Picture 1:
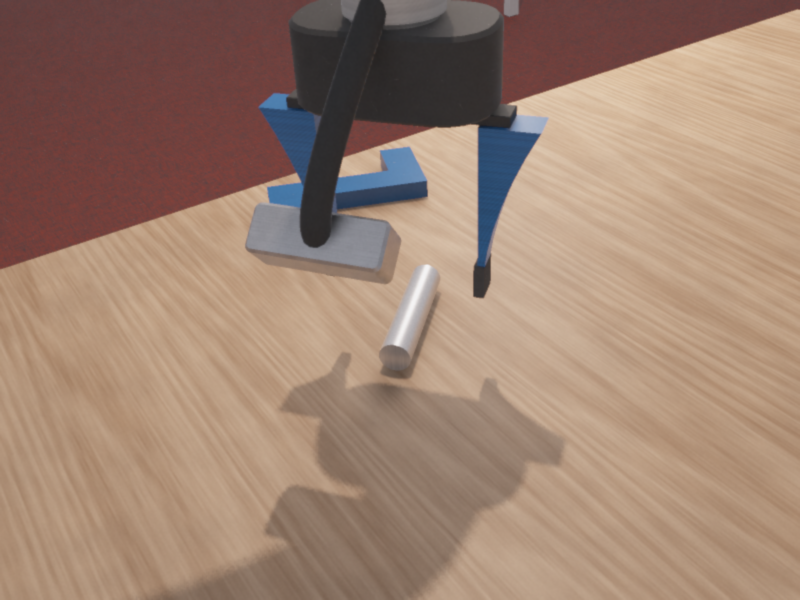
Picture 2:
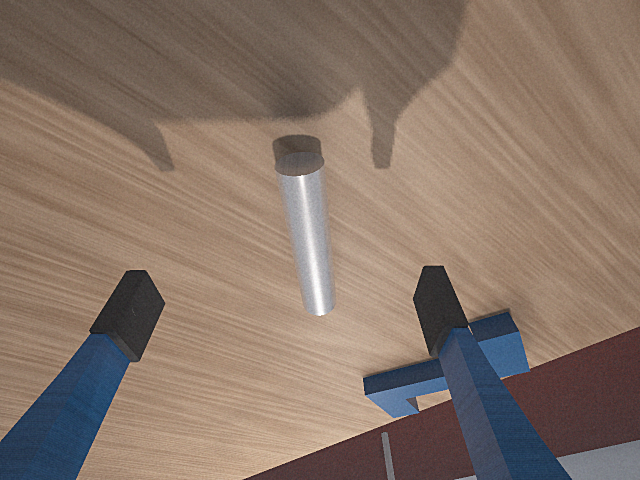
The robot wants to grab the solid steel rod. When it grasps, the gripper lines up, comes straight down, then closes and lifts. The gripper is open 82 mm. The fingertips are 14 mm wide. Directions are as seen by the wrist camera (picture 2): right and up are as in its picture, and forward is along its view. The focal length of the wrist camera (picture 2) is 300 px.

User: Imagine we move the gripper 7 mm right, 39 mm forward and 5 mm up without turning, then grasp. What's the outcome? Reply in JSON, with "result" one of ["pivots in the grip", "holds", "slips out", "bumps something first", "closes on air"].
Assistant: {"result": "closes on air"}

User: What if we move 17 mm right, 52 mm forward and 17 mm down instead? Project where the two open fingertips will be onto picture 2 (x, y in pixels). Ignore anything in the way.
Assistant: (249, 305) and (416, 302)

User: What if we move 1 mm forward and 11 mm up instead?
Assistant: (158, 253) and (416, 249)

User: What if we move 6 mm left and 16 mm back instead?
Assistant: (102, 296) and (415, 291)

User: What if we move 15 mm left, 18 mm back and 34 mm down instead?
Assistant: (59, 429) and (379, 423)

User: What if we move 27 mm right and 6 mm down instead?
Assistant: (242, 305) and (502, 301)
